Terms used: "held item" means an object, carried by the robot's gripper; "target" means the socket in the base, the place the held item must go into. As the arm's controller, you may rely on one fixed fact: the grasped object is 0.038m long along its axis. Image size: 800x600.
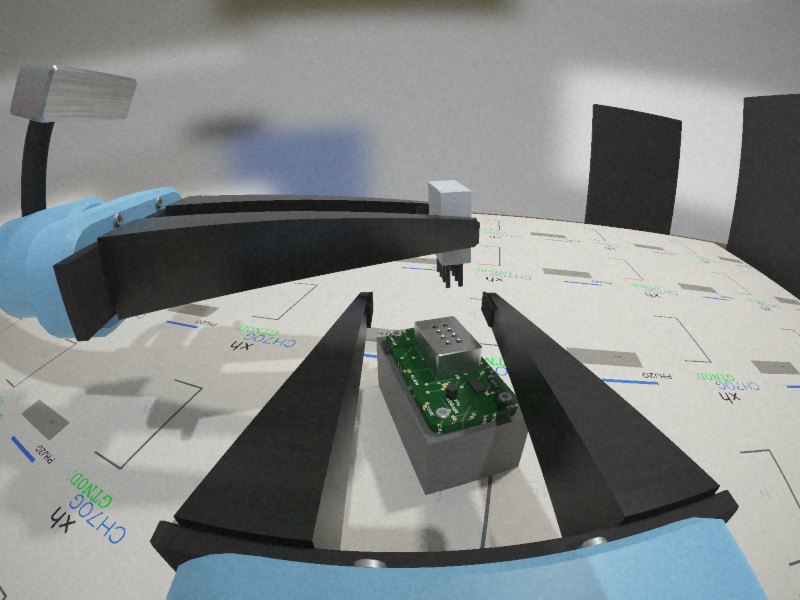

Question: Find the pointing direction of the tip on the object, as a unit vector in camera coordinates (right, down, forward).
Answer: [0.06, 0.88, 0.48]
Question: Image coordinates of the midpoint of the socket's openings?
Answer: [446, 333]
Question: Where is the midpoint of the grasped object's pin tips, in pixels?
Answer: [449, 278]
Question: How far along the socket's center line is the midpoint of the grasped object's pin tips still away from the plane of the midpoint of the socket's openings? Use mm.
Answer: 26 mm
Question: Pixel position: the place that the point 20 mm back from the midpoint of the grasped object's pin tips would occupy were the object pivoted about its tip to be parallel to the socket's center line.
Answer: [450, 230]
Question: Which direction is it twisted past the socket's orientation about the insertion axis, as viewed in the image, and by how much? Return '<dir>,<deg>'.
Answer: clockwise,9
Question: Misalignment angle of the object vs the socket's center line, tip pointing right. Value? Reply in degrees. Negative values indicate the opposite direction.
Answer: 2
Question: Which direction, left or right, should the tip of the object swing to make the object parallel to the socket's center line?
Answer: left
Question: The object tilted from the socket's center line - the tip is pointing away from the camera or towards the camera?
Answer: away
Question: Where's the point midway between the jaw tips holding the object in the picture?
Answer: [466, 223]
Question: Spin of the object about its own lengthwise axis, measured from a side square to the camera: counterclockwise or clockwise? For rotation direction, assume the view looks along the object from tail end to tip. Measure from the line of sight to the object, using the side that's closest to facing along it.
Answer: counterclockwise
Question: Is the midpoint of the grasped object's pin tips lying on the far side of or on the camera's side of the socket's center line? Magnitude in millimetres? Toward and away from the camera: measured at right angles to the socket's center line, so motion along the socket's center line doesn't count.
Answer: 0 mm
